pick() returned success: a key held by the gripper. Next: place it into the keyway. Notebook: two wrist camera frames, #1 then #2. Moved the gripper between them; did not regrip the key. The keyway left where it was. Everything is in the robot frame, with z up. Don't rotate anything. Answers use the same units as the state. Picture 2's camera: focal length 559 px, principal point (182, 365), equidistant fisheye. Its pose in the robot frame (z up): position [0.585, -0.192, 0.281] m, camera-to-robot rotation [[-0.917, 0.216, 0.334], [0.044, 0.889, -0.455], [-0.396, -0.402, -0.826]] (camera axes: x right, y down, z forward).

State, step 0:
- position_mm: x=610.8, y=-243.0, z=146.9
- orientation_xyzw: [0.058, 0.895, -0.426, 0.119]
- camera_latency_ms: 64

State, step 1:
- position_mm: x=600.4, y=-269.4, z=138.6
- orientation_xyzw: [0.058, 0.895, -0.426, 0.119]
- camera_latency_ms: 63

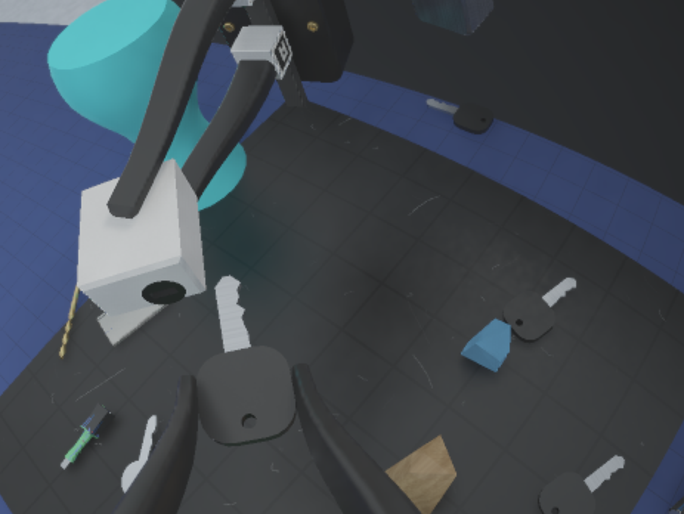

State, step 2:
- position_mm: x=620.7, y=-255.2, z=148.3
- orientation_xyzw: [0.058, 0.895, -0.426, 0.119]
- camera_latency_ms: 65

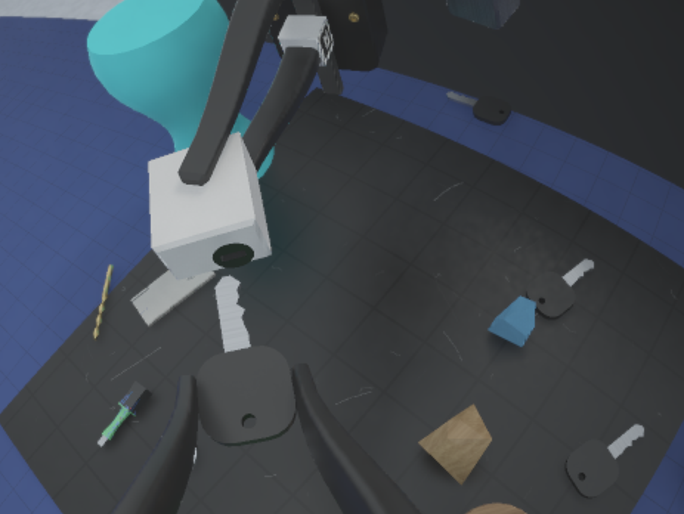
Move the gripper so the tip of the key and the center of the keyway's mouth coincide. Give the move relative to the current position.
x=-0.5, y=-14.3, z=-8.4
